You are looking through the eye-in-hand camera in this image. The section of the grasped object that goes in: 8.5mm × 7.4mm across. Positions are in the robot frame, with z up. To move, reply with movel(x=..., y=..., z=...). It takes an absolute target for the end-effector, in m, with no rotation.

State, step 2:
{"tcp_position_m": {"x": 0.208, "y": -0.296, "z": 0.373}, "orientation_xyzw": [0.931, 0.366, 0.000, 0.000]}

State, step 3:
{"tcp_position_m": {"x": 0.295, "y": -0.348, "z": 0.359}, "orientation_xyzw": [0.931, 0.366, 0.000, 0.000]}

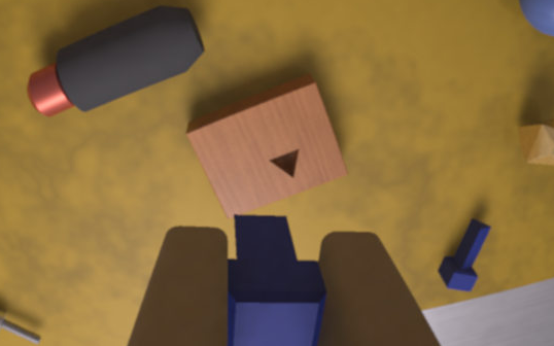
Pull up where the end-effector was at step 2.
{"x": 0.208, "y": -0.296, "z": 0.373}
